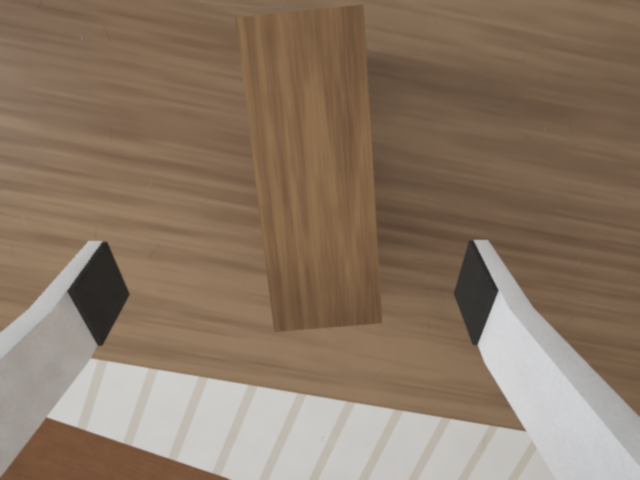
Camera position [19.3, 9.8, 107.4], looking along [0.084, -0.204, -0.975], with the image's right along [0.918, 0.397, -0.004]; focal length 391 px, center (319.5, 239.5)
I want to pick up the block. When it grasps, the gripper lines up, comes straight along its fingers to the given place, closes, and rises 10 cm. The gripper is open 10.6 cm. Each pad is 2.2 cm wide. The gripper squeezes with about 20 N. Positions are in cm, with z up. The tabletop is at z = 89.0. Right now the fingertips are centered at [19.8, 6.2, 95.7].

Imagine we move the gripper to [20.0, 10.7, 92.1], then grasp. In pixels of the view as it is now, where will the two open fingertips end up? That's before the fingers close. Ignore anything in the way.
[206, 138] and [488, 137]

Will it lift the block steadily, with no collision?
Yes
